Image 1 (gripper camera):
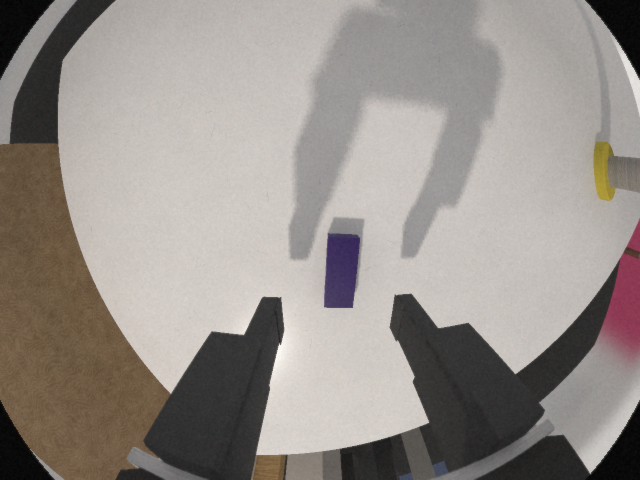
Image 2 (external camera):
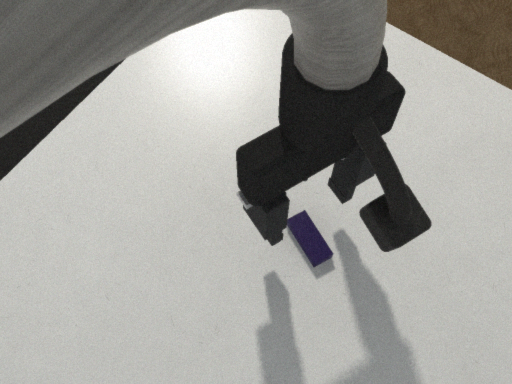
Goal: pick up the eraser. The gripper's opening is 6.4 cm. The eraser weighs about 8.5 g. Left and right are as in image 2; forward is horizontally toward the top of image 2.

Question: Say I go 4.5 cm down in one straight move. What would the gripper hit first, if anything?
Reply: The table
